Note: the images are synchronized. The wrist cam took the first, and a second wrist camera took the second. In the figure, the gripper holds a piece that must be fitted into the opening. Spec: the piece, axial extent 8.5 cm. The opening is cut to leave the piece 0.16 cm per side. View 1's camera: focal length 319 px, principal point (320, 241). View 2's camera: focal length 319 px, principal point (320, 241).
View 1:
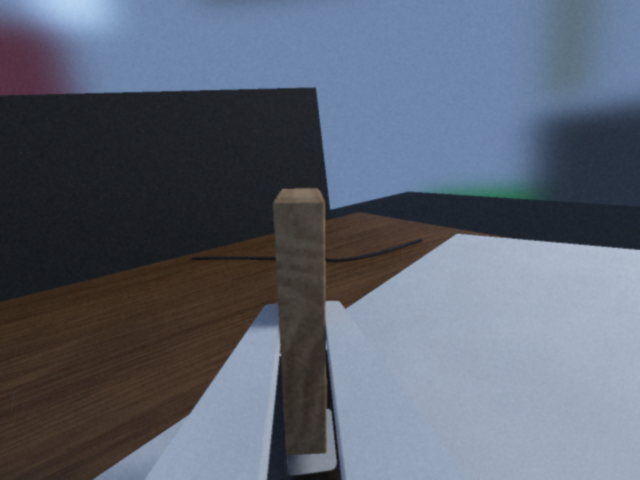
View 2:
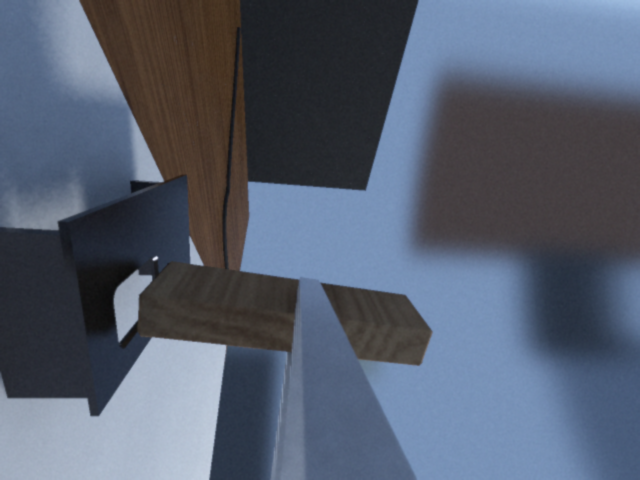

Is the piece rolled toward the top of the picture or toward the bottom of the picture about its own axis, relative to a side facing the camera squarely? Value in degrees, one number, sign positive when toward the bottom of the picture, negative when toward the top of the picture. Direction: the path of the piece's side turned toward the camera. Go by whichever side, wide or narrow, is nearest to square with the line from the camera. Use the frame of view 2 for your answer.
31

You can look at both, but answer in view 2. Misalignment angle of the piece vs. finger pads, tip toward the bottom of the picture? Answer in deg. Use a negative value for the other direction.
-1

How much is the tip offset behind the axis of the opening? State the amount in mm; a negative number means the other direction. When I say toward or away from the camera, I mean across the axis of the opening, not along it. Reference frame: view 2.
-0.6

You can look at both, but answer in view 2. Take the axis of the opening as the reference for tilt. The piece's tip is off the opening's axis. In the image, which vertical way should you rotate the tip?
Down

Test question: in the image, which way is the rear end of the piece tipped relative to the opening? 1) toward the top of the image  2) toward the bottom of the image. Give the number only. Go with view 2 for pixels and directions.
2

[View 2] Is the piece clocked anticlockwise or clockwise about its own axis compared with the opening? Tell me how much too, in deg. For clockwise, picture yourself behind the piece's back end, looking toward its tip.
0°

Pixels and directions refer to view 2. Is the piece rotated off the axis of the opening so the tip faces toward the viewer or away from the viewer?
Toward

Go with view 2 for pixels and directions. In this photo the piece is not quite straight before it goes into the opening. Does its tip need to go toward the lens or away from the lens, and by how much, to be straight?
Away from the lens, 3°
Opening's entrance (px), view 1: (310, 435)
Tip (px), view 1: (306, 427)
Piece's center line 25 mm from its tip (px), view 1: (304, 368)
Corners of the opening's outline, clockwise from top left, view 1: (289, 409), (330, 404), (336, 466), (286, 473)
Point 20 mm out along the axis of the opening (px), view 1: (303, 390)
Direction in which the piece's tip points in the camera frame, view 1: [0.01, 0.96, 0.27]
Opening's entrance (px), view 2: (140, 297)
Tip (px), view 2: (153, 294)
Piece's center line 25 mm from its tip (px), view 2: (237, 305)
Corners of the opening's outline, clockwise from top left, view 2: (115, 293), (156, 255), (159, 300), (121, 348)
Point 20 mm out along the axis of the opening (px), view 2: (209, 299)
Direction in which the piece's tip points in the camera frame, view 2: [-0.97, -0.16, -0.16]
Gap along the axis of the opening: 3.7 mm
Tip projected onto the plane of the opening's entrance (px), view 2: (140, 294)
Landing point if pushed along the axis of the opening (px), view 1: (307, 435)
